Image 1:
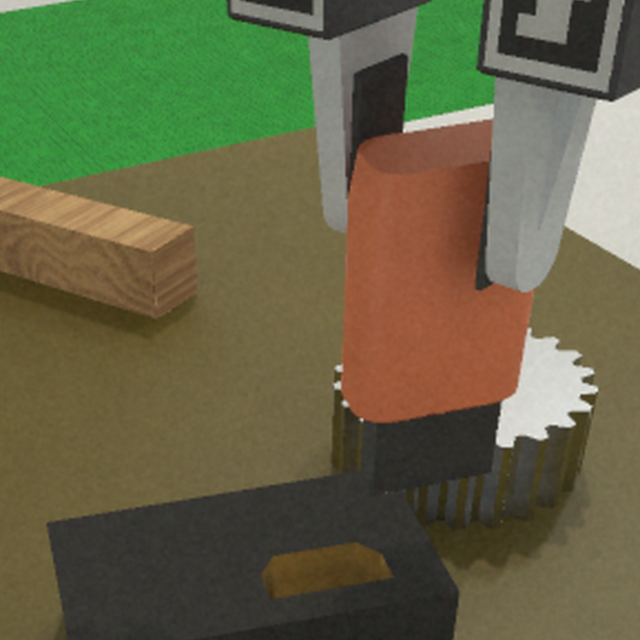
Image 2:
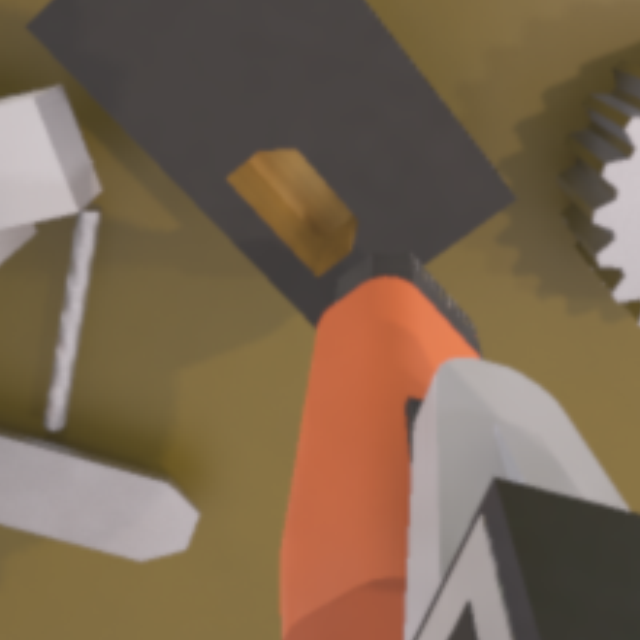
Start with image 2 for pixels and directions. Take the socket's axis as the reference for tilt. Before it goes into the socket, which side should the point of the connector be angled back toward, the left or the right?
It should be angled back toward the left.
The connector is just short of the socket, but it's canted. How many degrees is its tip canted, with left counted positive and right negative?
-3°
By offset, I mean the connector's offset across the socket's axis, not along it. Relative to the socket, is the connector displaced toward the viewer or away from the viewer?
Away from the viewer
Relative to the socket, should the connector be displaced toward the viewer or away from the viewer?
Toward the viewer
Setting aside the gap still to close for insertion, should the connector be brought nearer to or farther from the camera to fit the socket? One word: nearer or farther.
nearer
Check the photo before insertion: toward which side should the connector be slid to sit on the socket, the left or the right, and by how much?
The left, 16 mm
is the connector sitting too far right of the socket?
yes
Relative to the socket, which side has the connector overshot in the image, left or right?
Right
